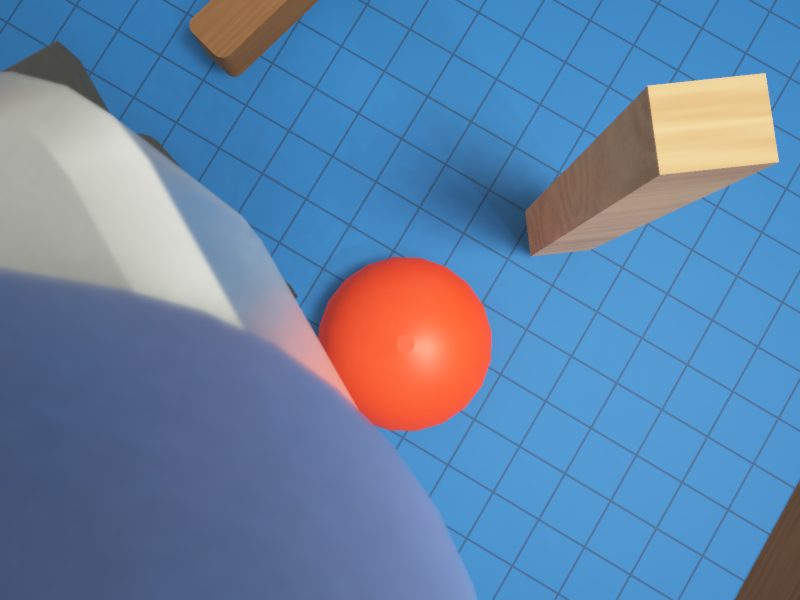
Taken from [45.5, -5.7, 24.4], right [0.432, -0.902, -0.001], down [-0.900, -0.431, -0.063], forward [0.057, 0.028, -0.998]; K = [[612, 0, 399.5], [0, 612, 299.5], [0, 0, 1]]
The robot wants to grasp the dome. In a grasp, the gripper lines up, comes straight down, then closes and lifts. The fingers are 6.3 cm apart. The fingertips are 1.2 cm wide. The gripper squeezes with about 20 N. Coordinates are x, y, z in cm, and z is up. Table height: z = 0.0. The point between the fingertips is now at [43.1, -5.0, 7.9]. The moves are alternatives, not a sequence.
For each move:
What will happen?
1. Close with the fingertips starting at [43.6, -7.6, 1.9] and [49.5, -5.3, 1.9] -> A finger hits the dome on the way in.
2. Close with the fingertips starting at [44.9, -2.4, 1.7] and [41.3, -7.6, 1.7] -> It slips out as the fingers close.
